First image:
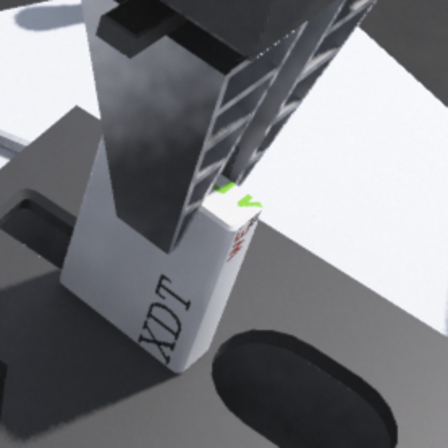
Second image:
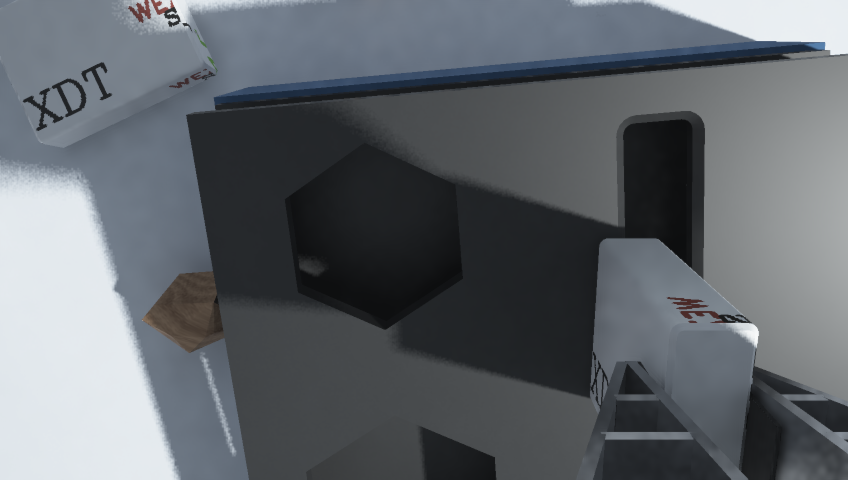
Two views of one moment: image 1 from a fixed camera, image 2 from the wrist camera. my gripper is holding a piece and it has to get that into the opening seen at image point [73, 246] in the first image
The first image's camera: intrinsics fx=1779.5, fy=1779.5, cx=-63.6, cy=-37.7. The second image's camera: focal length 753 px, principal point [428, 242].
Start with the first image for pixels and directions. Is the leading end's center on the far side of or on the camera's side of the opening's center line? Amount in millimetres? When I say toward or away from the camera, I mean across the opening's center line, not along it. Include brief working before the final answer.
The first image: leading end at [132, 315], opening at [73, 246]
The second image: leading end at [624, 321], opening at [660, 215]
Let g be the gap along the axis, d the offset away from the first image's camera, and s the offset to the right in the first image
s ≈ 19.9 mm
In the first image it looks -12.2 mm out along the axis: 0.71 g + 0.71 d - 0.02 s = -12.2
In the second image it looks 24.1 mm across the axis (down is positive): -0.89 d + 0.46 s = 24.1
Solving: g = 0.2 mm, d = -16.8 mm
Answer: 16.8 mm to the camera's side

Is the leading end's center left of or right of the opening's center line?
right

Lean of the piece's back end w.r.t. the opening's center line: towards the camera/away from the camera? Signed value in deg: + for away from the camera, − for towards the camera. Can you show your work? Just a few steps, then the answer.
If it were straight, the piece would be seen about 44° from end-on
It's seen about 44° from end-on
Its back end leans 44 - 44 = 0°
Answer: 0

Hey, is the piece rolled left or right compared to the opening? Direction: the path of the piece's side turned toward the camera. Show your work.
Across its leading end, its midline runs from [75, 271] to [191, 361]
Matched to the opening, that would run from [71, 274] to [195, 357]
So it's rolled about 5° left
Answer: left

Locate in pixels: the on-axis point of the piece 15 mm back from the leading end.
[145, 276]

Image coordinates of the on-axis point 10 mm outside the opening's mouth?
[81, 220]

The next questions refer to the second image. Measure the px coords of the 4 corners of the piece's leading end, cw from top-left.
[602, 241], [657, 241], [644, 396], [592, 396]

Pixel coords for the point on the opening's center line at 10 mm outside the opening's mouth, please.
[675, 226]

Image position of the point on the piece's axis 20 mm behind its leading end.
[648, 356]

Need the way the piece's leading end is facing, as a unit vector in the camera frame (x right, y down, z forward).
[0.00, -0.27, 0.96]

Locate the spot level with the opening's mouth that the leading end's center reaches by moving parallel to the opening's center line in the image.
[623, 320]

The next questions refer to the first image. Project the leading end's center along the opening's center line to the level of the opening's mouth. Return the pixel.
[132, 315]

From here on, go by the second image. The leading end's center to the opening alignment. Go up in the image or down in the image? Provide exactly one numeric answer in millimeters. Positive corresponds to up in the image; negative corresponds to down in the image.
25.3
